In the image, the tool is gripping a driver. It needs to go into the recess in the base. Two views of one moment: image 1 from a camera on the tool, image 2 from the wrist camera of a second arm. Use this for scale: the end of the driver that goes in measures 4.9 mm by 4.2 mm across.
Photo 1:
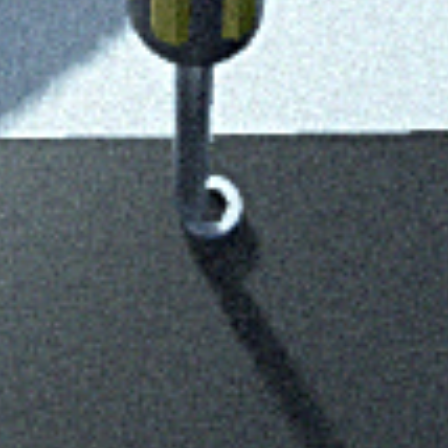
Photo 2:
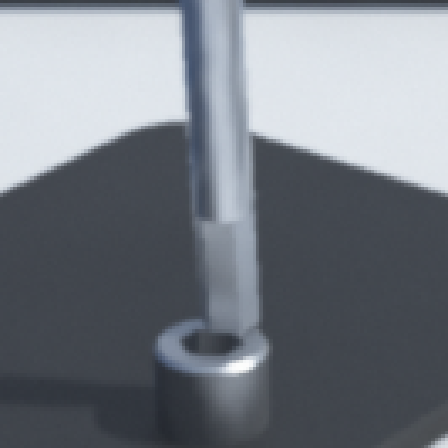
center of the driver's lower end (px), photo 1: (189, 208)
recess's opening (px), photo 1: (211, 205)
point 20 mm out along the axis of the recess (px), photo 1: (210, 151)
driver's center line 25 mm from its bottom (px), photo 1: (191, 145)
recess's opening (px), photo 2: (211, 342)
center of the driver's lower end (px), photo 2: (230, 324)
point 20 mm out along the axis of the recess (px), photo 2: (206, 104)
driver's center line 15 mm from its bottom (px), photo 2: (219, 149)
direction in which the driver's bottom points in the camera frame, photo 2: [0.03, 0.82, 0.58]
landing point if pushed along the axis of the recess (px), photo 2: (230, 327)
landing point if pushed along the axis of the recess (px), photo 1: (189, 208)

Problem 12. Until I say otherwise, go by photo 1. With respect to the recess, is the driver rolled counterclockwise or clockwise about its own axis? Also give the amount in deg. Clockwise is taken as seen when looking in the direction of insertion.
1° clockwise

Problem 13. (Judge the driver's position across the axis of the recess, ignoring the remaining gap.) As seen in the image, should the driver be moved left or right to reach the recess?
Right

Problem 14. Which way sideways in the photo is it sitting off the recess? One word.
left

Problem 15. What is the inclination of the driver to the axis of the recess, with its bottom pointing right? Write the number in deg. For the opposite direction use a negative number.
-1

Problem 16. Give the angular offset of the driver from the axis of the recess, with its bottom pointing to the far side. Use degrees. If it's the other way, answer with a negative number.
2

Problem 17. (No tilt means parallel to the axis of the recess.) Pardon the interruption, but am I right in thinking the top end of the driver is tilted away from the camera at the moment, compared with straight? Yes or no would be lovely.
No

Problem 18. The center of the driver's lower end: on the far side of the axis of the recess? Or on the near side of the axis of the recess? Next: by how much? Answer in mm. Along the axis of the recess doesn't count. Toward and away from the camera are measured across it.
0 mm

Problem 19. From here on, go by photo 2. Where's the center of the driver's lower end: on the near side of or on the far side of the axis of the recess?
far side

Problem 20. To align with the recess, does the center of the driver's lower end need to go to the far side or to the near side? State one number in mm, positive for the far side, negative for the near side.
-3
